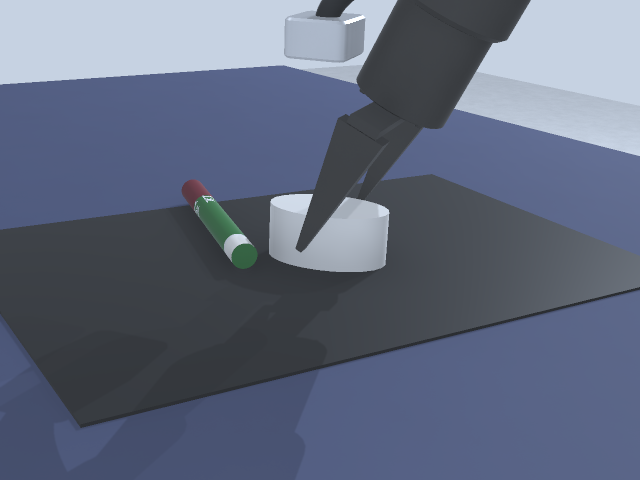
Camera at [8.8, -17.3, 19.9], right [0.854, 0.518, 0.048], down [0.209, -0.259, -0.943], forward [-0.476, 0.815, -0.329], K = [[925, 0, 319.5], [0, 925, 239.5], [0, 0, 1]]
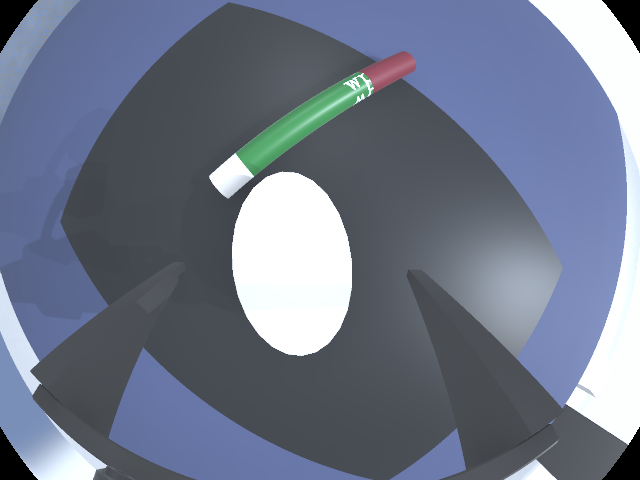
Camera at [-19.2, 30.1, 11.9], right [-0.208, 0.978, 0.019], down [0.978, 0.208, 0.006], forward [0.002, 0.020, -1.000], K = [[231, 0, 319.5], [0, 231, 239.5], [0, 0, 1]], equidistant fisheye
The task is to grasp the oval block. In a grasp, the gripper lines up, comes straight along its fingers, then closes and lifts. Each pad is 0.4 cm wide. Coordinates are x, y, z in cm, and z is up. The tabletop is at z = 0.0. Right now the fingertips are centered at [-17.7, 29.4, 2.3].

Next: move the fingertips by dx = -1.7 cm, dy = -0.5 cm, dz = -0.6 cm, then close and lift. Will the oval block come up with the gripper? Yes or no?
Yes

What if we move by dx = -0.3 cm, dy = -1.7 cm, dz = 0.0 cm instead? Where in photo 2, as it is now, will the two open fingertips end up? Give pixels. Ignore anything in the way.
[159, 252] and [373, 259]

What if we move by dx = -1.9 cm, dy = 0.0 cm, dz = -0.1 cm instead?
[192, 225] and [415, 230]

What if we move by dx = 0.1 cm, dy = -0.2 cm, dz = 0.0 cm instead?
[181, 265] and [402, 273]

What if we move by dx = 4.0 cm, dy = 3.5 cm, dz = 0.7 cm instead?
[237, 368] and [449, 362]

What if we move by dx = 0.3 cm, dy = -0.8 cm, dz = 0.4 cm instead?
[167, 269] and [392, 278]
